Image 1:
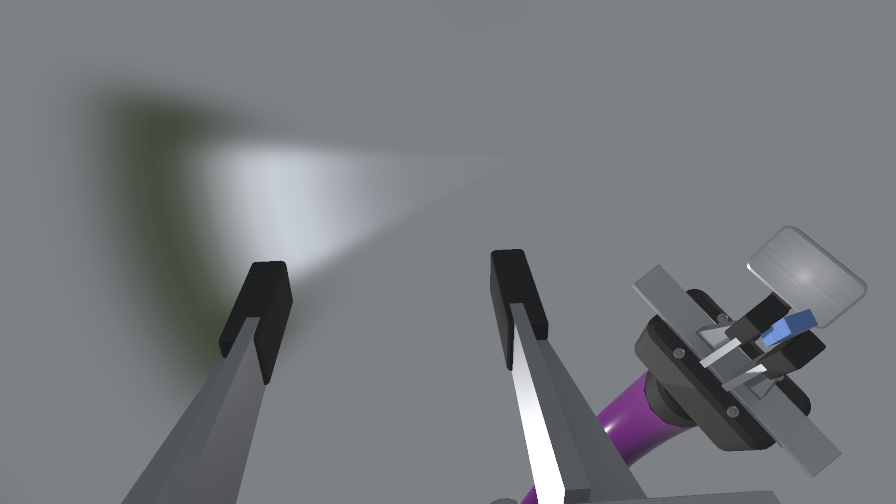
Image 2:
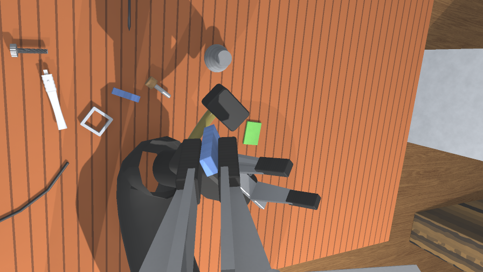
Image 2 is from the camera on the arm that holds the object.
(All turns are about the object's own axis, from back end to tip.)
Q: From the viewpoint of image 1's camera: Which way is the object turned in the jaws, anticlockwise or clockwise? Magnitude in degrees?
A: 20° clockwise
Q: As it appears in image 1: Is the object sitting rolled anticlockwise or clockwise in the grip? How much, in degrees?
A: 20° clockwise
